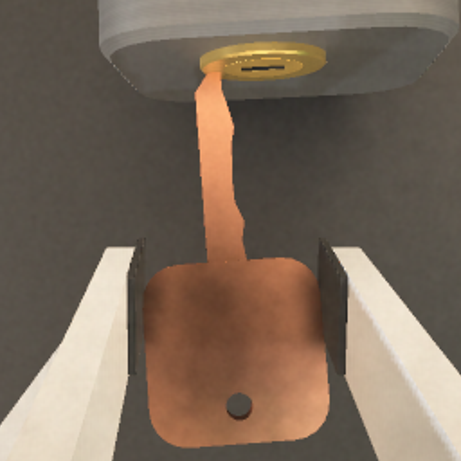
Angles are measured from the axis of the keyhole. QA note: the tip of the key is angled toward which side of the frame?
Left

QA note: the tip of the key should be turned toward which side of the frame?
Right

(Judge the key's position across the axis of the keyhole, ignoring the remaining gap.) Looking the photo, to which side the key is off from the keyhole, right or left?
Left
